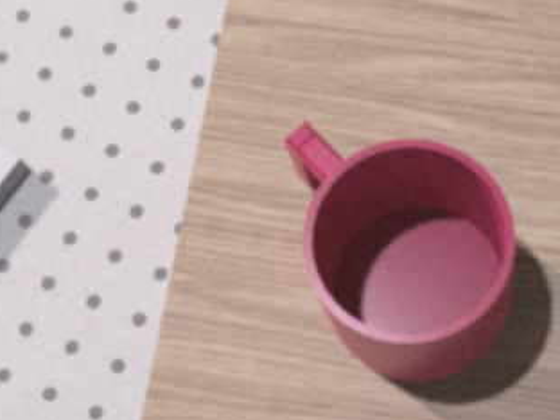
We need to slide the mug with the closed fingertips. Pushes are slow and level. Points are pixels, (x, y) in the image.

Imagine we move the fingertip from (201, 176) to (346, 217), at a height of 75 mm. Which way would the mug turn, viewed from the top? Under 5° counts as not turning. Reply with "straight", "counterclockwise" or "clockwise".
straight
